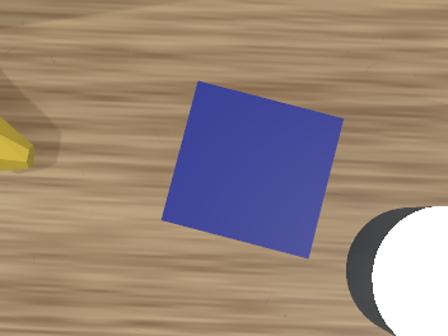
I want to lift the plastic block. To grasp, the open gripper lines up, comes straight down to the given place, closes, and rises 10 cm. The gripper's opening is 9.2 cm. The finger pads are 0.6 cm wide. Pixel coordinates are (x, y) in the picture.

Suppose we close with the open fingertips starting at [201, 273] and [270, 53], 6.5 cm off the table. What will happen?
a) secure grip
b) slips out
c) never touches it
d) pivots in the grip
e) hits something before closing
a
